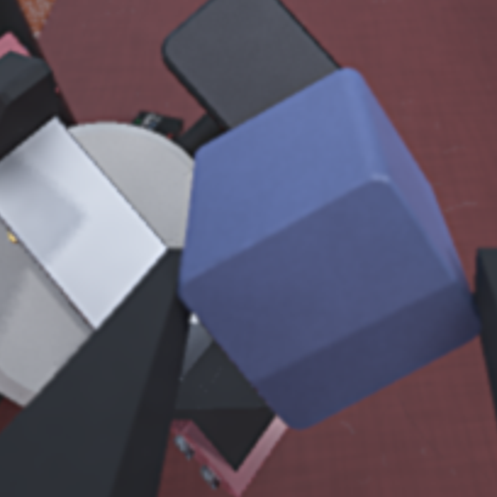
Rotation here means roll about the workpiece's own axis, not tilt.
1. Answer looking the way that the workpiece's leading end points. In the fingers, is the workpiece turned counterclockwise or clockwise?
Counterclockwise
